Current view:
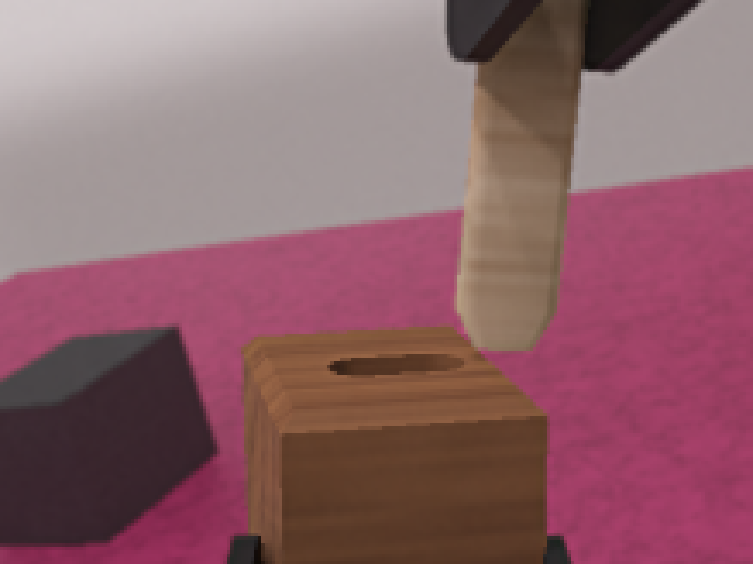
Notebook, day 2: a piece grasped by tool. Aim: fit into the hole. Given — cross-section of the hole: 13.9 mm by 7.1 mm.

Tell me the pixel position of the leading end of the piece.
(502,347)
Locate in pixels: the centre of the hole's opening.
(396,364)
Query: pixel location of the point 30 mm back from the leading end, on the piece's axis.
(531,46)
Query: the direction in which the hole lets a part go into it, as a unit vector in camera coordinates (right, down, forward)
[0.01, 0.97, 0.24]
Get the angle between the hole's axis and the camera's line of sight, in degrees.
75 degrees
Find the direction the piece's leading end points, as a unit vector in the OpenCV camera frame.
[-0.08, 0.97, 0.22]
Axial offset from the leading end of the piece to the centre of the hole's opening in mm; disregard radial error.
1 mm
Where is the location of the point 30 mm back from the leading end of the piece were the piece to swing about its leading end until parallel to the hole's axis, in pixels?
(505,45)
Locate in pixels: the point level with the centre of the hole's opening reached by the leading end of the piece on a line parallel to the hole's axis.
(502,358)
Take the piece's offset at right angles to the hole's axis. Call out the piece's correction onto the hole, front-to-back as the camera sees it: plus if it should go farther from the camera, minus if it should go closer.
-3 mm
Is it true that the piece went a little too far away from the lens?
Yes
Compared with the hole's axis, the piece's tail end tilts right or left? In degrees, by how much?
Right, 5 degrees
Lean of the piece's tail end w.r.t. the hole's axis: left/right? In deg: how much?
Right, 5 degrees
